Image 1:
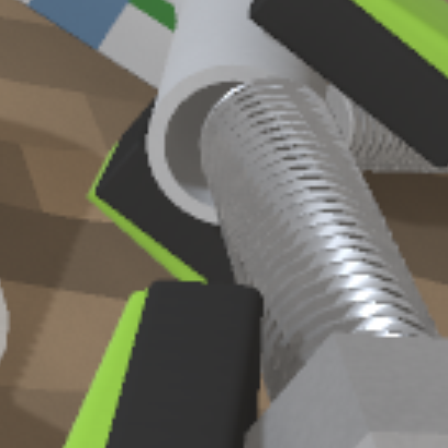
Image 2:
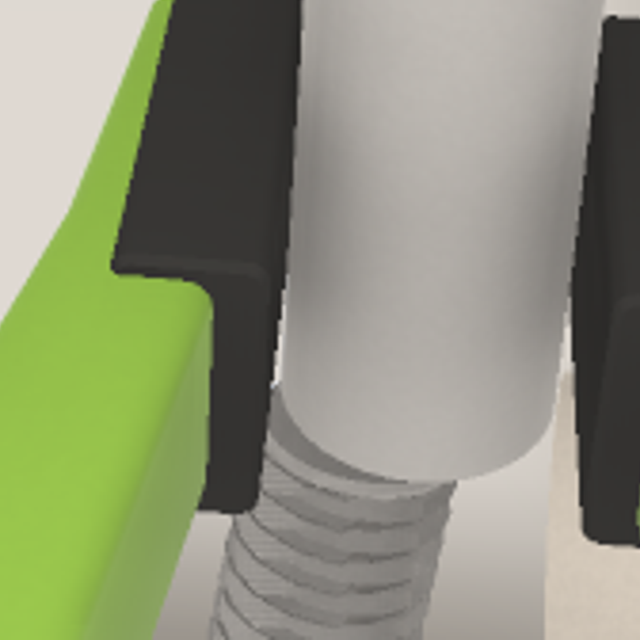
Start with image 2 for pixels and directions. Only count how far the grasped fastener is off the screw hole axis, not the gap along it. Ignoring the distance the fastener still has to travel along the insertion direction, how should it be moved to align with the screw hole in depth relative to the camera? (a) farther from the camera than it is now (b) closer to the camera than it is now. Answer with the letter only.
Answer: a
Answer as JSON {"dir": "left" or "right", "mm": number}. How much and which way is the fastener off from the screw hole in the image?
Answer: {"dir": "left", "mm": 4.0}
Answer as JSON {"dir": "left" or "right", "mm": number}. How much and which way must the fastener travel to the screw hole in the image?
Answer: {"dir": "right", "mm": 4.0}
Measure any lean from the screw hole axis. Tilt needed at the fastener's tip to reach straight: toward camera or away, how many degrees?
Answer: Toward, 9°
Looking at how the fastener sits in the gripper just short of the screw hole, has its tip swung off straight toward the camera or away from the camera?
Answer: Its tip has swung 9° away from the camera.
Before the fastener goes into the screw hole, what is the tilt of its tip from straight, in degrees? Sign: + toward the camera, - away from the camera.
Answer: -9°
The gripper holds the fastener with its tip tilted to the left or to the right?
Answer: The tip is tilted to the right.
